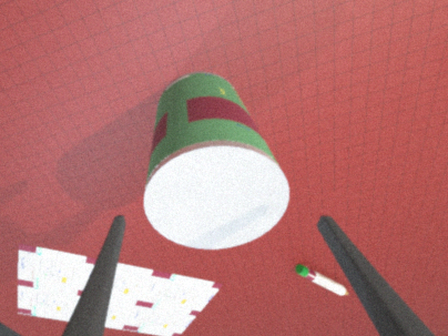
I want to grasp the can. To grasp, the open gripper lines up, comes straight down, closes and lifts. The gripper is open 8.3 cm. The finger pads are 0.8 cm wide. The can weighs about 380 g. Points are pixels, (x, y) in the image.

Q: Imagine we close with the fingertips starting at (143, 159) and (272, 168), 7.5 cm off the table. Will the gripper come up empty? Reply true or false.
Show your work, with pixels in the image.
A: Way in: clear.
The fingers overlap it by 3.5 cm from their tips.
Width at the pads: 7.3 cm
Once gripped, the pads press on it head-on.
Weight: about 380 g
Center of mass: (204, 146), 0.4 cm horizontally from the middle of where it's gripped
The pads can hold that.
Answer: false
